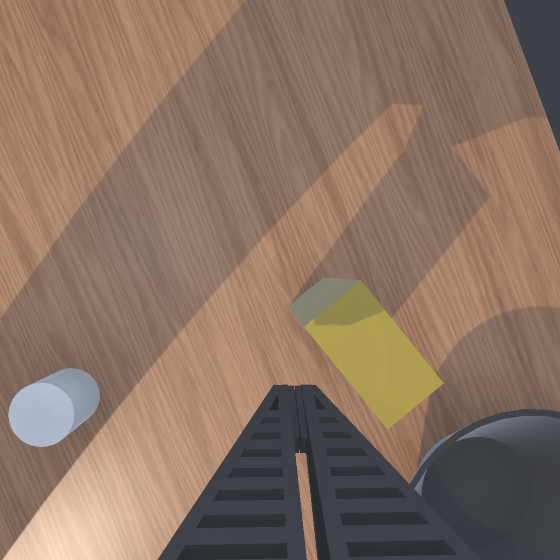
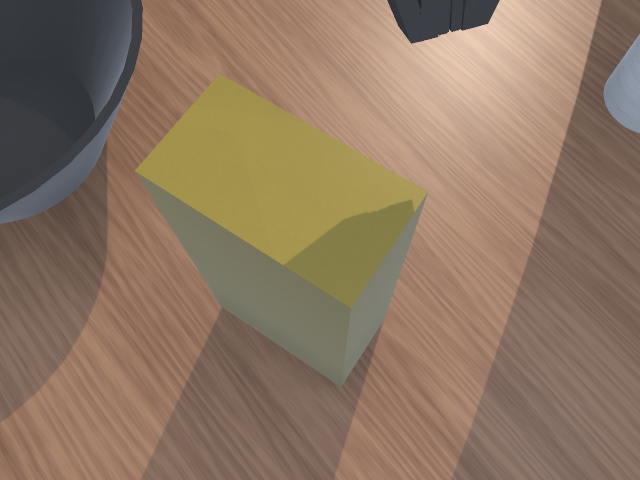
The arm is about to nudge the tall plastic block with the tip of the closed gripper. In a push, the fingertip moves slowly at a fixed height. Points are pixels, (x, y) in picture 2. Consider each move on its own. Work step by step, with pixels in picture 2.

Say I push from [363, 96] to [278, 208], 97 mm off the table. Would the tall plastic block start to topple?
Center of mass: [294, 266]
The push is 97 mm up, and the edge of the base is 14 mm past the center of mass.
Tipping takes table friction over about 0.1, and most tables have more.
Answer: Yes.

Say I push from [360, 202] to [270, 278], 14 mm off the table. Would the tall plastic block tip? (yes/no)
Center of mass: [294, 266]
The push is 14 mm up, and the edge of the base is 17 mm past the center of mass.
Tipping takes table friction over about 1.2, and most tables have less.
Answer: no

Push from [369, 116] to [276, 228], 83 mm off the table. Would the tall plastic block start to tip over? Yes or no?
Center of mass: [294, 266]
The push is 83 mm up, and the edge of the base is 14 mm past the center of mass.
Tipping takes table friction over about 0.2, and most tables have more.
Answer: Yes

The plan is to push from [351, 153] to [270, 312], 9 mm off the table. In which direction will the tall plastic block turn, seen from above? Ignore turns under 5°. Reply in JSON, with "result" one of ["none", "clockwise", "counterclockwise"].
Center of mass: [294, 266]
Looking along the push, its line passes 9 mm right of the center of mass.
Pushing on the right turns it counterclockwise.
Answer: {"result": "counterclockwise"}
